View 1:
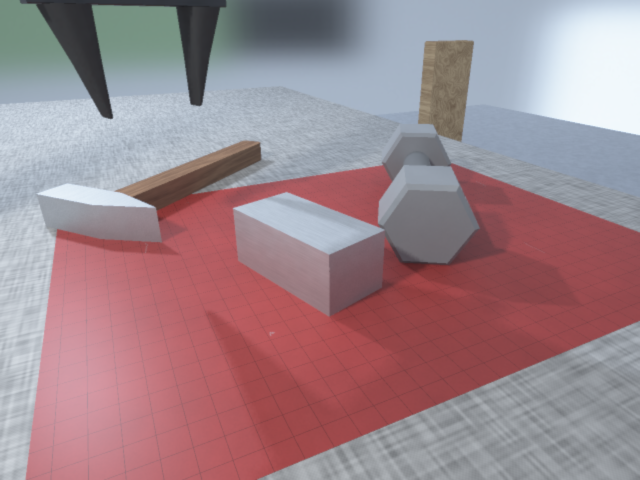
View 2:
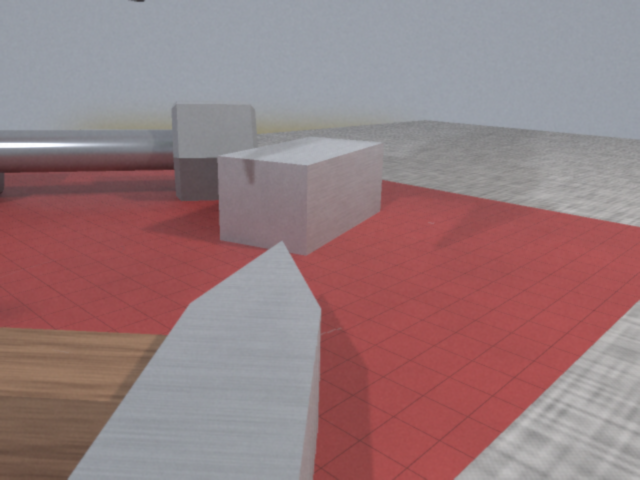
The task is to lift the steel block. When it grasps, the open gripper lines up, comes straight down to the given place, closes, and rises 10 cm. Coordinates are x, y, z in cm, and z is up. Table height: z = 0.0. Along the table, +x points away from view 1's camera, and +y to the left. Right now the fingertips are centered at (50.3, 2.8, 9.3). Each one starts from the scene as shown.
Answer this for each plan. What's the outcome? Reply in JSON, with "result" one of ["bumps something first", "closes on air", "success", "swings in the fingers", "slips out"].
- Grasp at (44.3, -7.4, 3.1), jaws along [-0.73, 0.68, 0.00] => {"result": "success"}
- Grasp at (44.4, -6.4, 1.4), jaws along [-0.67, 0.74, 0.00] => {"result": "success"}
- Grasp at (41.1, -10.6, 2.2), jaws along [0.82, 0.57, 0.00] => {"result": "bumps something first"}
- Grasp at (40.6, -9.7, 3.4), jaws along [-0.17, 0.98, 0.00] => {"result": "slips out"}
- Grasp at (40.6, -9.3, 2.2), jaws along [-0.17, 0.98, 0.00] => {"result": "slips out"}
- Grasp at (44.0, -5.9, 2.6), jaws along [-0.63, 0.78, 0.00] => {"result": "bumps something first"}
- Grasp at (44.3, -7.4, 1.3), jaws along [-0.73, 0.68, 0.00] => {"result": "success"}
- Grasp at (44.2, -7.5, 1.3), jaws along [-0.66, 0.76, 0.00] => {"result": "success"}
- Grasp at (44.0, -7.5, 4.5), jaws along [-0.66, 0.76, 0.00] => {"result": "closes on air"}
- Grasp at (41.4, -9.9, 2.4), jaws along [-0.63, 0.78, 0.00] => {"result": "swings in the fingers"}
